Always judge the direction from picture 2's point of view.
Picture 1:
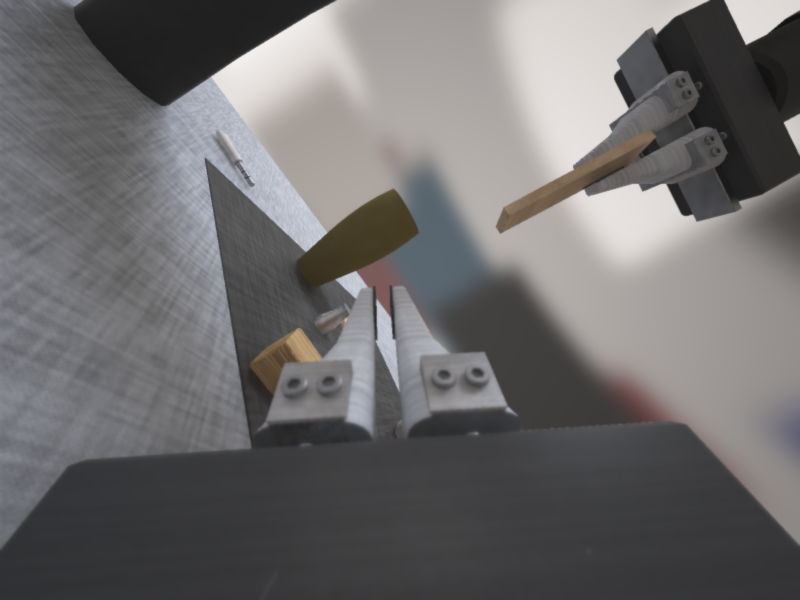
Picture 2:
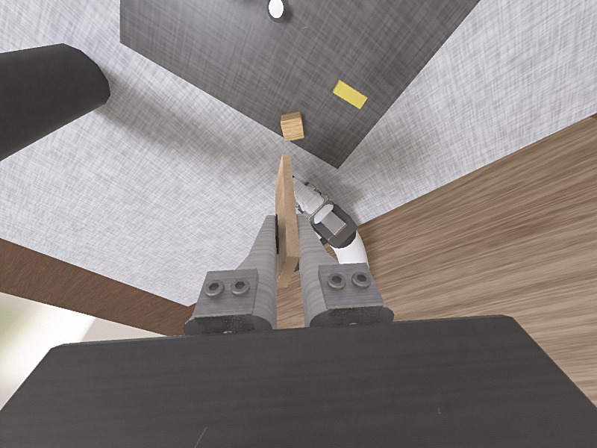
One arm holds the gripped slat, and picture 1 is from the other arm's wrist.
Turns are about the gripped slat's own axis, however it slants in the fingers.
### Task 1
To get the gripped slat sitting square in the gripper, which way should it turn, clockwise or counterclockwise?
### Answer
counterclockwise
